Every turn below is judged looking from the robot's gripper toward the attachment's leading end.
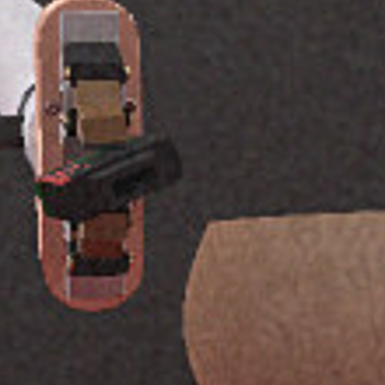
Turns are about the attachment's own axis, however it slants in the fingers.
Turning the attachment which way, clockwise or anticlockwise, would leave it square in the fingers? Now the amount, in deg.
anticlockwise, 19°
